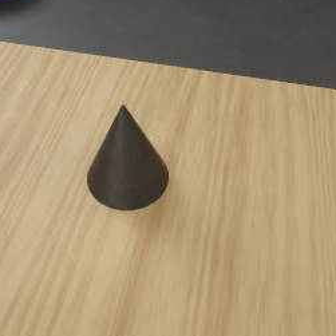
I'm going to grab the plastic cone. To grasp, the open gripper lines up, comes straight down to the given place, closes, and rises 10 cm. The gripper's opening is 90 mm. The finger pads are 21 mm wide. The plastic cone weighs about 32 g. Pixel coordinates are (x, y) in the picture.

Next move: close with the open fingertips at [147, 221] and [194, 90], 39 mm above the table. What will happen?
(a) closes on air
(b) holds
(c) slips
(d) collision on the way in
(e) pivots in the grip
a
